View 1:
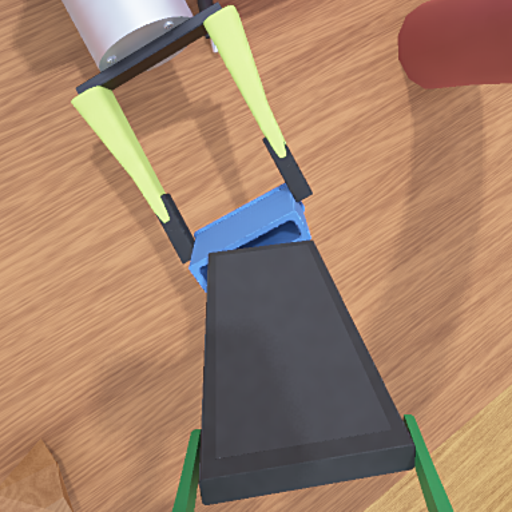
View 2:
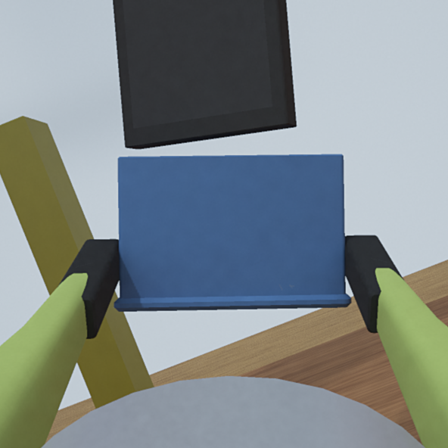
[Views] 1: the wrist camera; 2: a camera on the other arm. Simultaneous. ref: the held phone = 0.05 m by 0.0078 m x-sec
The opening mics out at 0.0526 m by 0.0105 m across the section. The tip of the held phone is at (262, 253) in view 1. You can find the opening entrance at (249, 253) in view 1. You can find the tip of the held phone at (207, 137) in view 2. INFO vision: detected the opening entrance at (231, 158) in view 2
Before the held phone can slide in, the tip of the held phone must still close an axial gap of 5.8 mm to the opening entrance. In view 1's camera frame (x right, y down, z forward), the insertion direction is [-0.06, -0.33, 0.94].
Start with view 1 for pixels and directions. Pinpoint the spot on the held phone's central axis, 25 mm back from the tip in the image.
(267, 278)
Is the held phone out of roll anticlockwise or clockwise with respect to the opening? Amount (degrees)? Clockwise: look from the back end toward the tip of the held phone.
24° clockwise
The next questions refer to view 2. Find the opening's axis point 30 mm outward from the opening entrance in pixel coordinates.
(229, 49)
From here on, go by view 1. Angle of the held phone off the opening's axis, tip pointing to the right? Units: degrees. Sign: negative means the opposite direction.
-3
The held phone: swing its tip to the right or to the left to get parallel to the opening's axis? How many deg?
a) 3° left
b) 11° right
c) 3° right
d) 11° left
c
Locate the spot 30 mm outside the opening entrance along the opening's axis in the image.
(250, 285)
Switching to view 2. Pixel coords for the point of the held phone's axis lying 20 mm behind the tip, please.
(201, 65)
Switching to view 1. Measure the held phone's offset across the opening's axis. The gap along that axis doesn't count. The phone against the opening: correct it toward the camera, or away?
away
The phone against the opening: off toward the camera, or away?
toward the camera
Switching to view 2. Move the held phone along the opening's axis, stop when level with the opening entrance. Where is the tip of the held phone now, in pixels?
(208, 158)
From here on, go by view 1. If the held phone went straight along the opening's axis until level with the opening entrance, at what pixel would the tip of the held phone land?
(261, 247)
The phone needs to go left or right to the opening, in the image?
Left
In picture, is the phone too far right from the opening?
Yes
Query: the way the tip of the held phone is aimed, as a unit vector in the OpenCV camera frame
[-0.12, -0.29, 0.95]
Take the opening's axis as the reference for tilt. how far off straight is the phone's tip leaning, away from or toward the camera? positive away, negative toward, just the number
+2°
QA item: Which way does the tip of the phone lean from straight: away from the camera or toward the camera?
The tip leans 2° away from the camera.
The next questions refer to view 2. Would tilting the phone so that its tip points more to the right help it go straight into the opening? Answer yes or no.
no
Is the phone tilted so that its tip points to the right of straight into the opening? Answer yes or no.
yes
